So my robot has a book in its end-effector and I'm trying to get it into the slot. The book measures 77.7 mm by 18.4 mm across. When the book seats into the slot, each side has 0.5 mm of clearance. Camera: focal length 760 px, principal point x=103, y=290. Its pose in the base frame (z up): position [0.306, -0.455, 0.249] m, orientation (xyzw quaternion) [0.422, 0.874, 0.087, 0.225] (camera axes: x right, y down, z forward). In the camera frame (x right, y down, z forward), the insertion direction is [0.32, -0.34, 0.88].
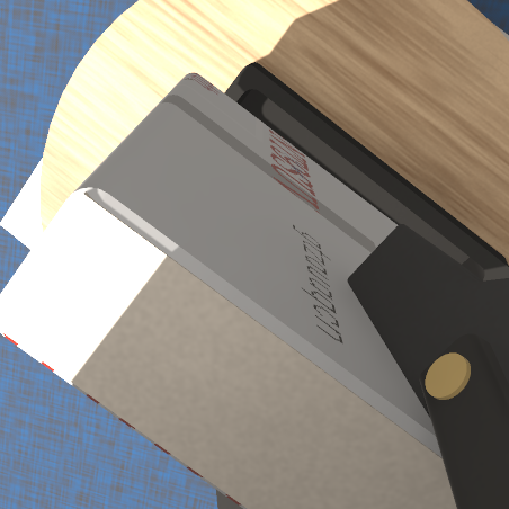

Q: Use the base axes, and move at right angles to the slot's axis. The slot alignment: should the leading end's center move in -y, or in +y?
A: +y

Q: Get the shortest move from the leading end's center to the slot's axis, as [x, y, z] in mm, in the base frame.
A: [0.5, 11.9, 0.0]

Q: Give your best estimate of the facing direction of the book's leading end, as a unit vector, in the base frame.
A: [0.08, -0.11, -0.99]

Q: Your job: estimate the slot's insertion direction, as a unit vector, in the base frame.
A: [0.00, 0.00, -1.00]

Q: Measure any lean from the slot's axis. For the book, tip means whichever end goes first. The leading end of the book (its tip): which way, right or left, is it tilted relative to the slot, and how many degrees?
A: Left, 7.6°

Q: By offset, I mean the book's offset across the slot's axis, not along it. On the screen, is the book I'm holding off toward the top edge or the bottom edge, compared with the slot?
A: top

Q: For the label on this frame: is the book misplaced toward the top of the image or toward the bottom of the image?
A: Top
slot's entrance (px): x=343, y=206
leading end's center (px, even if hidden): x=300, y=201
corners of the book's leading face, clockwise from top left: x=189, y=72, x=454, y=273, x=403, y=323, x=147, y=130
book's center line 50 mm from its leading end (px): x=313, y=273
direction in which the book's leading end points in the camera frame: [0.19, -0.36, 0.92]
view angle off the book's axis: 14.6°

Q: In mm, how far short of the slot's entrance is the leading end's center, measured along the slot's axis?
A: Hard to tell from nearly end-on: about 15 to 37 mm. A look from the side would help.
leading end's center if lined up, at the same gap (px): x=339, y=235
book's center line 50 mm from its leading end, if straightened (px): x=274, y=270
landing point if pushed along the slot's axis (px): x=309, y=176
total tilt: 7.6°
